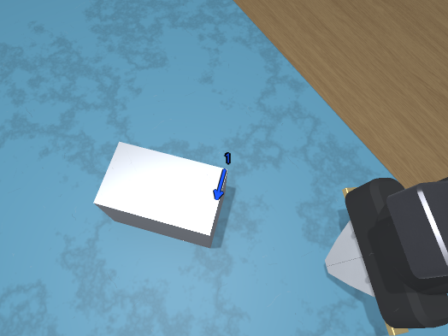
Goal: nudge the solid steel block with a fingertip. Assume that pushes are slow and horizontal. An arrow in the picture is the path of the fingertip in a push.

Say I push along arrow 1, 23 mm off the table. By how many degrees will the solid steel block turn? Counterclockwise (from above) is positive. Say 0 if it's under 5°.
-18
